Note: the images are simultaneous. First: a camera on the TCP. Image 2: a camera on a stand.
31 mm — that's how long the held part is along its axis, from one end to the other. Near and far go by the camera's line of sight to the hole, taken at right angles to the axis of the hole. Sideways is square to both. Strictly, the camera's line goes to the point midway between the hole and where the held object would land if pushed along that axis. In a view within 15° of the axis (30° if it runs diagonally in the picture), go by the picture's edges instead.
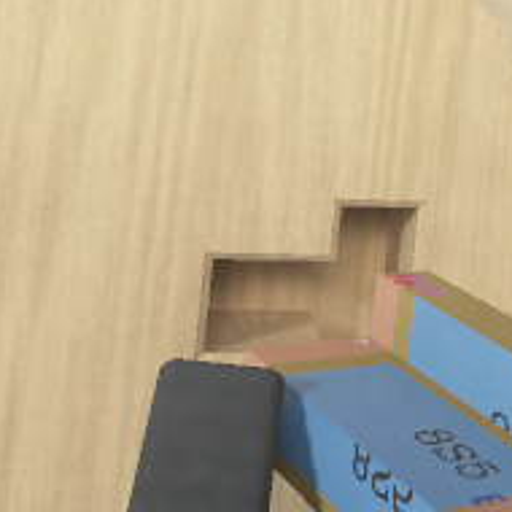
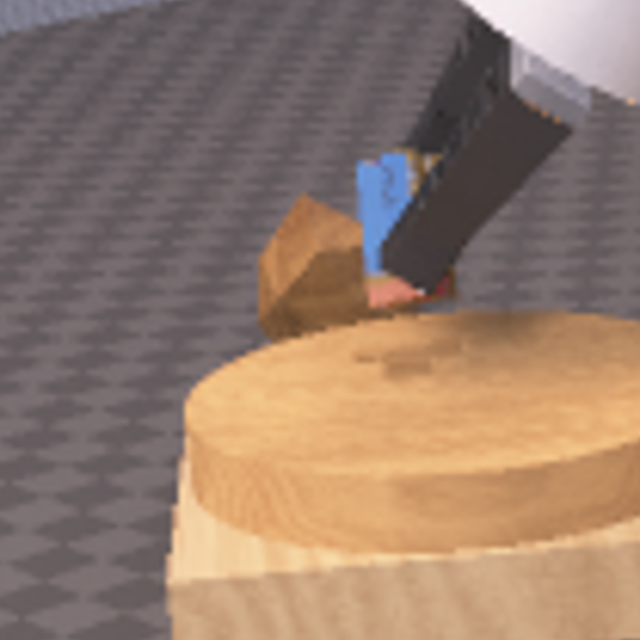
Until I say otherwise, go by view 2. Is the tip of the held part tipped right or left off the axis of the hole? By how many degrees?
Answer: 0.6° right
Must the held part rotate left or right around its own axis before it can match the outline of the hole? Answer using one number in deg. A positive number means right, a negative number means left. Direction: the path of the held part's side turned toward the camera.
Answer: 2.6
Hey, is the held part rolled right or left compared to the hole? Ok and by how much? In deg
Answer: 2.6° left
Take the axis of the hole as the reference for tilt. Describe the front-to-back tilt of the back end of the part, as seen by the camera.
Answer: Leaning away from the camera
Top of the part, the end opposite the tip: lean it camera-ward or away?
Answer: Camera-ward
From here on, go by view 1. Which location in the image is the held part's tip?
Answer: (332, 377)
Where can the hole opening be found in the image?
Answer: (312, 309)
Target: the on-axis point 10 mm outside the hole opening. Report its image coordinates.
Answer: (327, 346)
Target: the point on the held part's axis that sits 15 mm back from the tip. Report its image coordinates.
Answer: (417, 445)
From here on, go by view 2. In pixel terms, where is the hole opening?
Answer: (410, 360)
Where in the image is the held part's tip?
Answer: (412, 299)
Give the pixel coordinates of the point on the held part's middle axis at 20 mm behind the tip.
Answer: (404, 208)
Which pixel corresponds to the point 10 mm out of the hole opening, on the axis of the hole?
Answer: (406, 316)
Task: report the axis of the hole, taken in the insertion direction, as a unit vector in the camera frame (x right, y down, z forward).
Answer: [0.05, 0.95, 0.30]
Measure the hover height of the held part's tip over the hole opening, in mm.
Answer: 13.8
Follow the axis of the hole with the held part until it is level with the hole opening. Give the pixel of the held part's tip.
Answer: (417, 359)
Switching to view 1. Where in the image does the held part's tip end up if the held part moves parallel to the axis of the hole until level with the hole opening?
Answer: (311, 323)
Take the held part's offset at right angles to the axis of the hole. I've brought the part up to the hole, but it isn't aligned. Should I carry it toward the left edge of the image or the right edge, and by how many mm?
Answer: The right edge, 0.7 mm
